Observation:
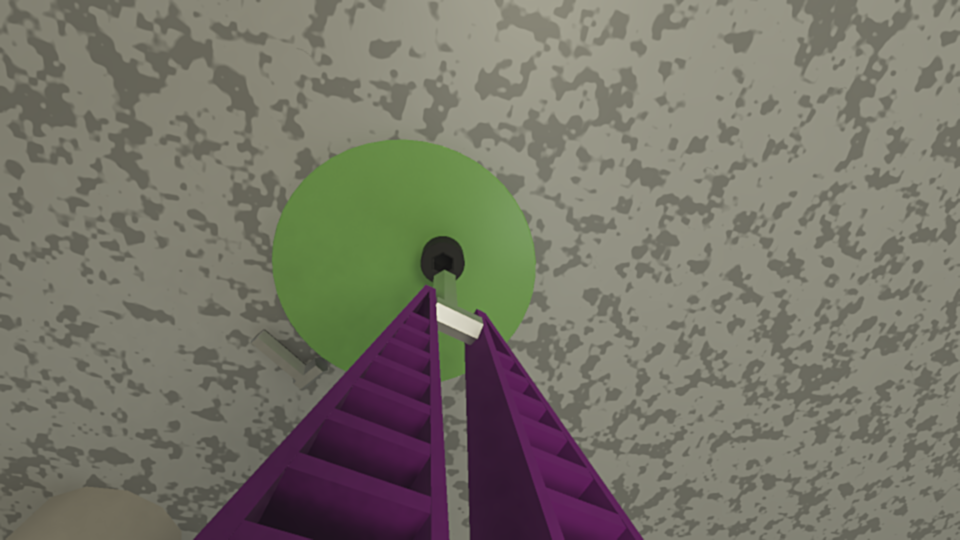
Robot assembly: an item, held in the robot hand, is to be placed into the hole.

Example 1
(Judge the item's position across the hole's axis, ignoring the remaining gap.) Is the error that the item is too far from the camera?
No
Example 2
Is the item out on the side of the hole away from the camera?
No
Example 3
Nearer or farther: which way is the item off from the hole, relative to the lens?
Nearer
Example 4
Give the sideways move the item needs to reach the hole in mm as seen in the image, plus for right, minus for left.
-1 mm
